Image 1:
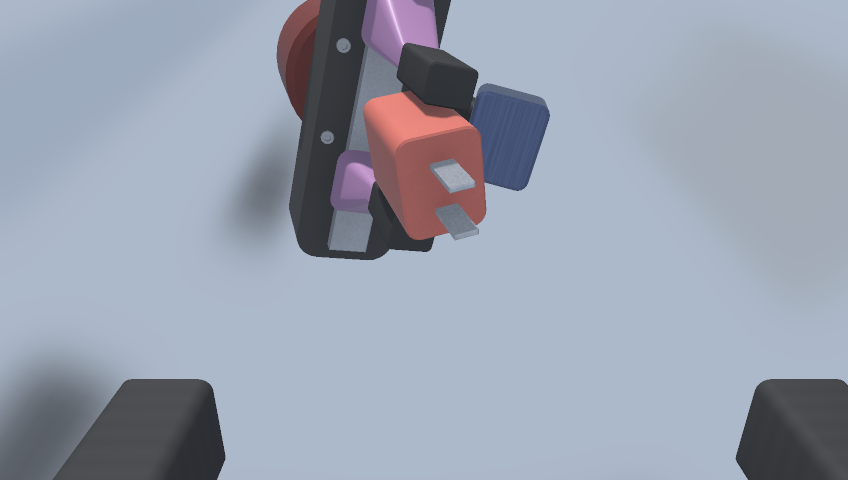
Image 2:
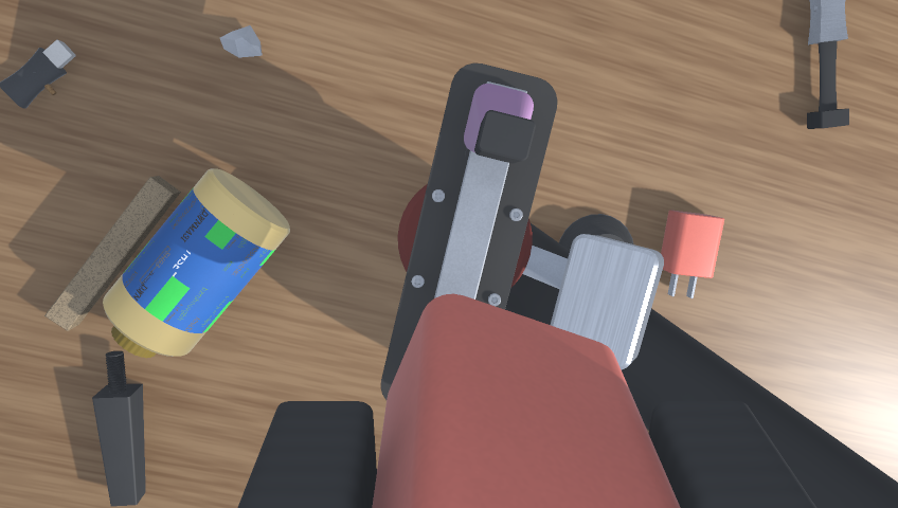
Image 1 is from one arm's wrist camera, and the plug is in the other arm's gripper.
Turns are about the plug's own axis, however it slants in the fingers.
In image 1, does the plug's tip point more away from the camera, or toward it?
toward
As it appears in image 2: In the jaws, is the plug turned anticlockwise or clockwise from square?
clockwise
